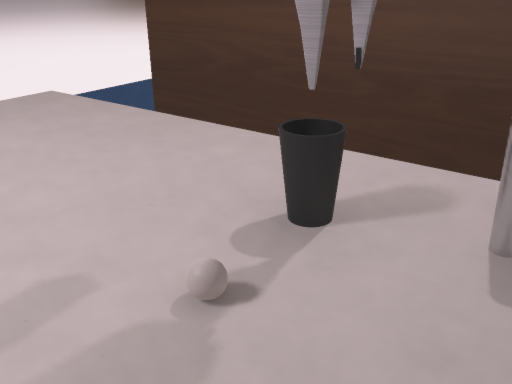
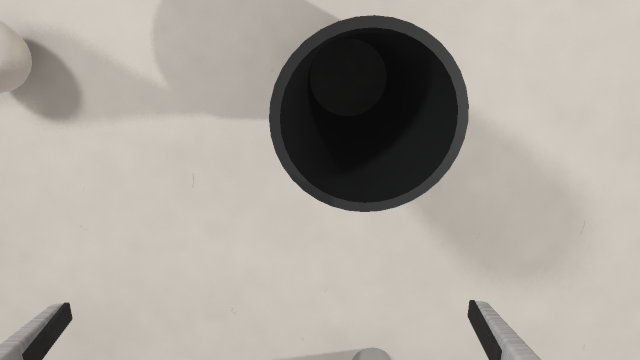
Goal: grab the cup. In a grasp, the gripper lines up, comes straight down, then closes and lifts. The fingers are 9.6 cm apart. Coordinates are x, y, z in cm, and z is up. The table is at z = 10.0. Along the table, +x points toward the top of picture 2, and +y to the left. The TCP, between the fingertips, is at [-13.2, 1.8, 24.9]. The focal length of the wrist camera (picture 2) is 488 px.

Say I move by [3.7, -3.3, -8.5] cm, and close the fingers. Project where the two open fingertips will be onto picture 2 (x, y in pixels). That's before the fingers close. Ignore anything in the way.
[246, 93] and [497, 94]

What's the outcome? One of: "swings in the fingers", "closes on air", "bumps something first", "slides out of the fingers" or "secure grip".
secure grip

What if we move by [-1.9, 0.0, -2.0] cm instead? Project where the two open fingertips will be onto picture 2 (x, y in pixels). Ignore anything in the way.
[114, 324] and [440, 322]

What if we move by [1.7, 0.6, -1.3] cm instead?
[58, 223] and [434, 222]

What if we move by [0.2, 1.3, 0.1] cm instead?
[13, 307] and [415, 304]
